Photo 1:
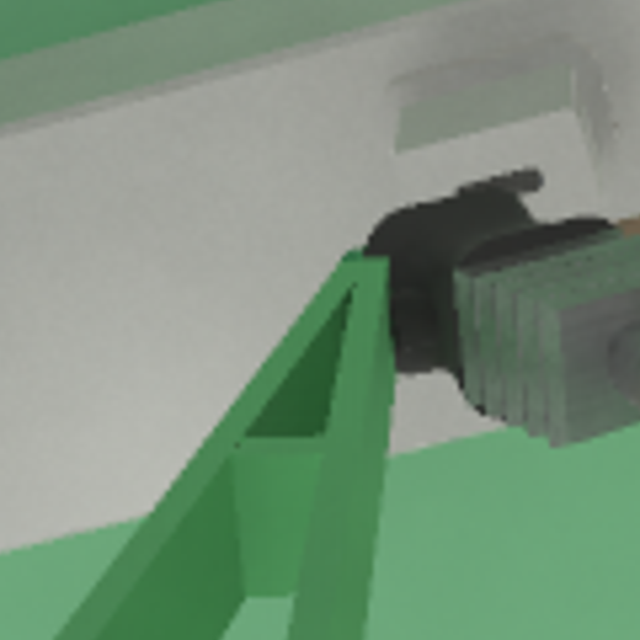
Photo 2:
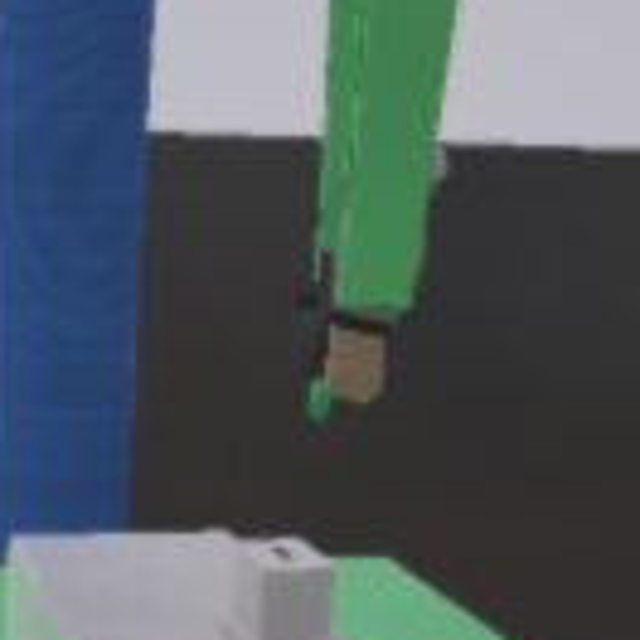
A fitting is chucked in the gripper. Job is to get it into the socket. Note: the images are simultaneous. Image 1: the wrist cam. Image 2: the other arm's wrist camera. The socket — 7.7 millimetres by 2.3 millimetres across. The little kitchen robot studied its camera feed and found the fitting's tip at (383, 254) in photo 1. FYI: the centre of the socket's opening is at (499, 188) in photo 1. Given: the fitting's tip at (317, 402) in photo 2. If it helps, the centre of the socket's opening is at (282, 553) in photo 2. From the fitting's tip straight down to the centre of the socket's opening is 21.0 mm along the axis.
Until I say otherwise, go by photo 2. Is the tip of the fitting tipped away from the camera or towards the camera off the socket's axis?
away

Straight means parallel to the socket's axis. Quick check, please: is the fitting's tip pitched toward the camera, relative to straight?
No

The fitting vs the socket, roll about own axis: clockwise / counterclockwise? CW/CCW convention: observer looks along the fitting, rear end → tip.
clockwise

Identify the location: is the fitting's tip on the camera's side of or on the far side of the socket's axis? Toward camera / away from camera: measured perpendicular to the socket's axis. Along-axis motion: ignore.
far side

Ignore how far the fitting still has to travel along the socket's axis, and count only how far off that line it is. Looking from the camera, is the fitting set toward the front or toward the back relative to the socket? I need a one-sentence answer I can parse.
It is set toward the back.

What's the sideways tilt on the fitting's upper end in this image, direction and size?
Right, 13°

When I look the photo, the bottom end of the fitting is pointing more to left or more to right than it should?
left
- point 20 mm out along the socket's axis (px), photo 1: (496, 295)
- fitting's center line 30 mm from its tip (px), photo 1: (617, 343)
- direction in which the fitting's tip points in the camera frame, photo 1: [-0.55, -0.15, 0.82]
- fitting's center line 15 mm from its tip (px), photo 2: (349, 324)
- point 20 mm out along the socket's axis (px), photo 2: (293, 417)
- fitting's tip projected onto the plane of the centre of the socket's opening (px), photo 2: (305, 540)
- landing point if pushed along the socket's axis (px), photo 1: (399, 146)

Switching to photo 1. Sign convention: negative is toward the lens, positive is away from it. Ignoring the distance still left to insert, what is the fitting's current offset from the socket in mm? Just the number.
-3.1
